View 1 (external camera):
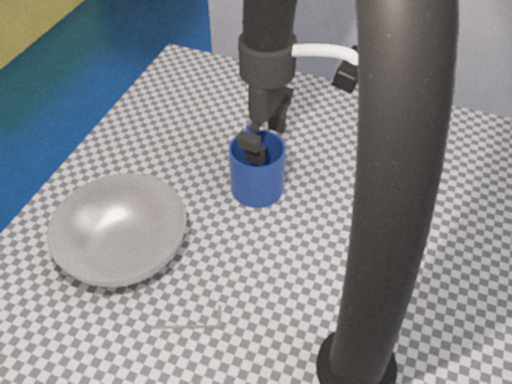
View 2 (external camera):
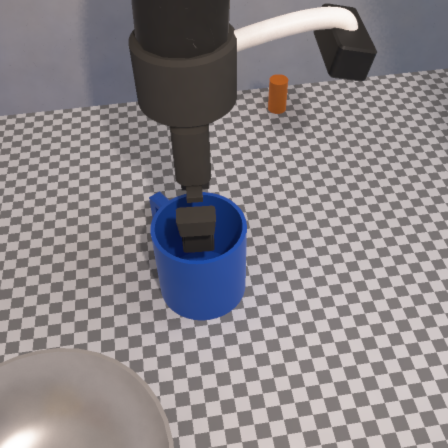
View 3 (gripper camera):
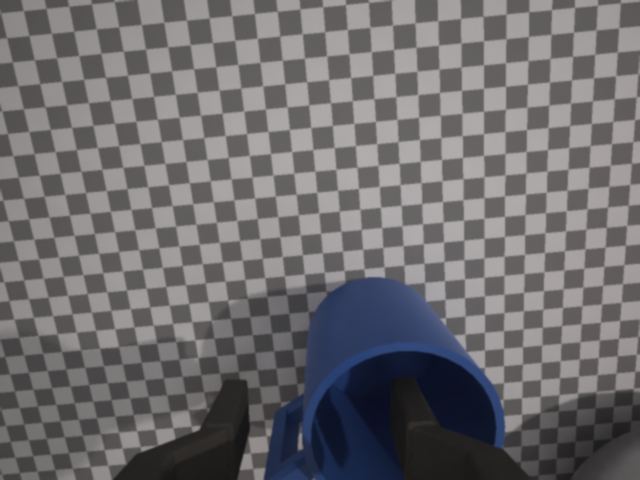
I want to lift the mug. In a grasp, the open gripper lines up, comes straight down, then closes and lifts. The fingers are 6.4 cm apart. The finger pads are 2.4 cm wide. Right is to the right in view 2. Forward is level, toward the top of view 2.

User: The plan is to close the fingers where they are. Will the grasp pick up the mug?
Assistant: Yes.
